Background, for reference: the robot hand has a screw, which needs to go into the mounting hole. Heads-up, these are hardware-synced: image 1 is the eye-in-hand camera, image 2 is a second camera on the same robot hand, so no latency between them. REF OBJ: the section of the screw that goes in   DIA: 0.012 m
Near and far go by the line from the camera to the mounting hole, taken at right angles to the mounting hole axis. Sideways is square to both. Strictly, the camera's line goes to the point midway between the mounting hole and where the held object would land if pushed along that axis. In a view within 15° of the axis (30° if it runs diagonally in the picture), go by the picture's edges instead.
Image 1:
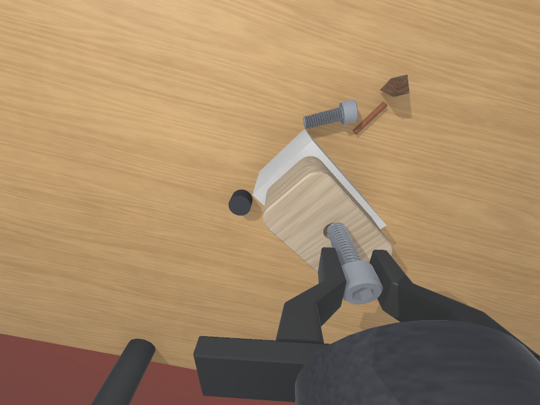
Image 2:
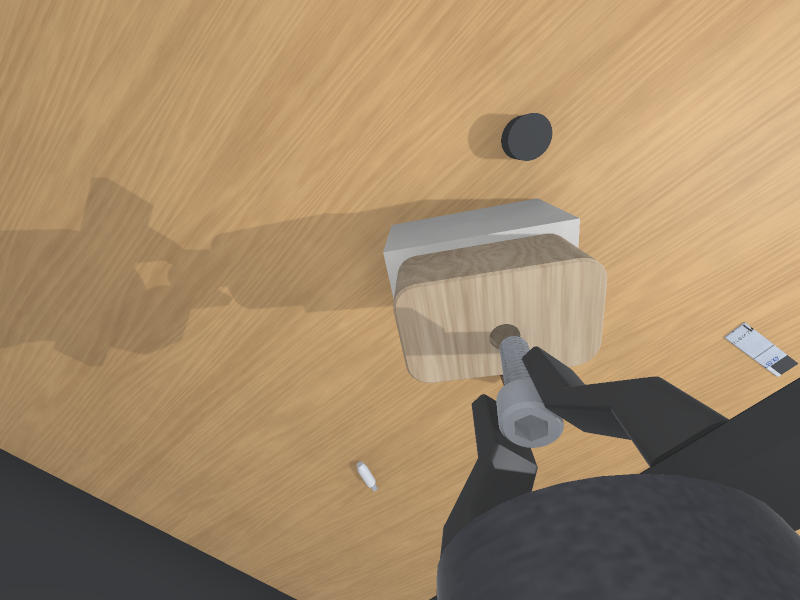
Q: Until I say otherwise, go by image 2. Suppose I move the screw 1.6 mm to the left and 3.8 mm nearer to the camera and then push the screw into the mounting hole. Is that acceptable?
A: No. Swing the screw's tail end 7 degrees to the right and 5 degrees further from the camera, pivoting on its tip. Then make that move, and guide it straight in.
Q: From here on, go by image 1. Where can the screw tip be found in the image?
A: (336, 229)
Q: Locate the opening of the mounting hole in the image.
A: (333, 231)
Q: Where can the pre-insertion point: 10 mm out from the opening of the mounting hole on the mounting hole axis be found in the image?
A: (336, 240)
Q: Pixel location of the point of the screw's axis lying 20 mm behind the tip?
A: (346, 253)
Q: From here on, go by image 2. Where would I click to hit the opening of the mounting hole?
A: (504, 337)
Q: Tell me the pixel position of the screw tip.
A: (513, 347)
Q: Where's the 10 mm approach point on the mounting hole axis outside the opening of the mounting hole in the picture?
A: (510, 350)
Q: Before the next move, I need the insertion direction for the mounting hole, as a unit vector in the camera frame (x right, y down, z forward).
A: [0.05, -0.44, 0.90]
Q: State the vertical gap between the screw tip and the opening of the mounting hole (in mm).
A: 3.8
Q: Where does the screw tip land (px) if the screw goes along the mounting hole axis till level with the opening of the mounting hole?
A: (511, 342)
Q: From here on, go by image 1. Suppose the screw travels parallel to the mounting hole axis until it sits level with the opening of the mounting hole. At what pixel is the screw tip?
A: (334, 226)
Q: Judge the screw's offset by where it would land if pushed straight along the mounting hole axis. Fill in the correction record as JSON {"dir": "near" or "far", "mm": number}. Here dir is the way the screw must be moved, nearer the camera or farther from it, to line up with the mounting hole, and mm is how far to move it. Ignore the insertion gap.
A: {"dir": "far", "mm": 3.6}
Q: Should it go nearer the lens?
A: No
